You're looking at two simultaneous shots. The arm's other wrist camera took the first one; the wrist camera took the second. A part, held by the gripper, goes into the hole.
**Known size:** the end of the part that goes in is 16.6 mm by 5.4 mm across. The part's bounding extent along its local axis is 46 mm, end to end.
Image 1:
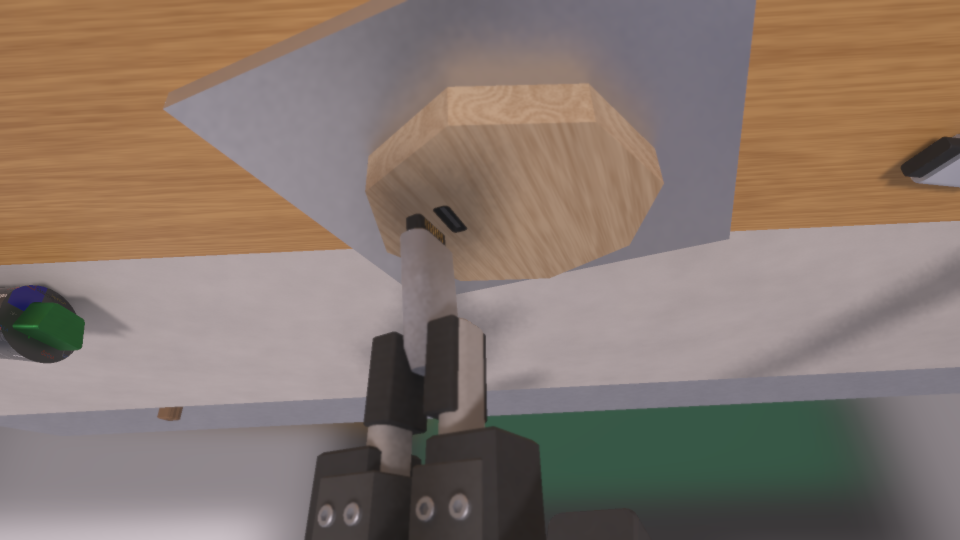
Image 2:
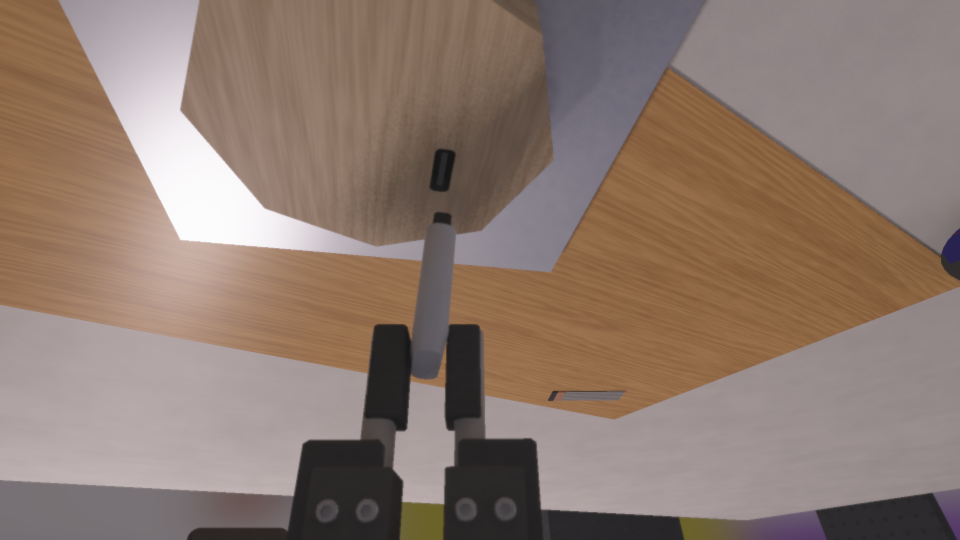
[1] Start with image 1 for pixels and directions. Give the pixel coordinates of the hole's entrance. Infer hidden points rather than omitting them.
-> x=450, y=219

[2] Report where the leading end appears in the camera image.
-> x=426, y=227

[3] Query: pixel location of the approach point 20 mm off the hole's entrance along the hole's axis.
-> x=450, y=272

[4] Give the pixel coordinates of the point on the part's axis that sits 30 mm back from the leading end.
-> x=432, y=318

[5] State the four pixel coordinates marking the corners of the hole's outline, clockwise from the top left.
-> x=430, y=208, x=447, y=204, x=469, y=229, x=453, y=233

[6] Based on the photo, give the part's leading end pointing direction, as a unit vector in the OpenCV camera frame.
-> [-0.11, -0.88, 0.45]

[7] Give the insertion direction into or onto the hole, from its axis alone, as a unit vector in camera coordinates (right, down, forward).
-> [-0.03, -0.89, 0.45]

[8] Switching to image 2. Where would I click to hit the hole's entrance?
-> x=442, y=171

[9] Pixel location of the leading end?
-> x=440, y=230

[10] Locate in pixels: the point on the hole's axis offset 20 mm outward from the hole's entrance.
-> x=441, y=223

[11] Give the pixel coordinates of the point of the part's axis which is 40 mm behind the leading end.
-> x=428, y=346

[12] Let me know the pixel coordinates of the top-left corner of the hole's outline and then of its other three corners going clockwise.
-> x=435, y=147, x=456, y=150, x=448, y=192, x=428, y=190

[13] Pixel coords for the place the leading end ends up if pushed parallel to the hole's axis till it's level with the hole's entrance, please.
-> x=441, y=204

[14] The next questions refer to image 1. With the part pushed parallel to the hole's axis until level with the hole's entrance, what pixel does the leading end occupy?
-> x=426, y=198

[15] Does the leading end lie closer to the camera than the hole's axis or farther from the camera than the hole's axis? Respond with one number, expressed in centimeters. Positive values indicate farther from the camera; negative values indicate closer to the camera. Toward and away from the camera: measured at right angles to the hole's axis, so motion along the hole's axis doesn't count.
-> -1.20

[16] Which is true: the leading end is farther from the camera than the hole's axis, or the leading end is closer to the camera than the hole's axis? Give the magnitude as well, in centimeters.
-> Closer, 1.20 cm

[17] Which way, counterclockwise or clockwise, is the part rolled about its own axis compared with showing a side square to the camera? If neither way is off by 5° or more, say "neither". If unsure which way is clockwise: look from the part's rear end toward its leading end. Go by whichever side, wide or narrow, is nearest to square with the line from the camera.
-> Counterclockwise

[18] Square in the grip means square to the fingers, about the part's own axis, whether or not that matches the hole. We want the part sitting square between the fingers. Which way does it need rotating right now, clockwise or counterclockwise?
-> It needs rotating counterclockwise, by 8°.

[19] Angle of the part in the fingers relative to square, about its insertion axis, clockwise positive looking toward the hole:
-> +8°

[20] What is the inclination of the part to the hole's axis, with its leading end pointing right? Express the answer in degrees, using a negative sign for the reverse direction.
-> -4

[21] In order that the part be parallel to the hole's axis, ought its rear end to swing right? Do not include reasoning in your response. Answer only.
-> No

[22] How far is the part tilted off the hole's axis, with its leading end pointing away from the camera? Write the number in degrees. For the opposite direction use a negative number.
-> 0

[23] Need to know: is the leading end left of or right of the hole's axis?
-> Left

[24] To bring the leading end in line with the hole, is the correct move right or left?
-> Right

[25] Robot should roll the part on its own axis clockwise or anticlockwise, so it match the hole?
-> clockwise

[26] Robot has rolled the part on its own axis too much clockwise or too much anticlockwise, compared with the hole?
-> anticlockwise
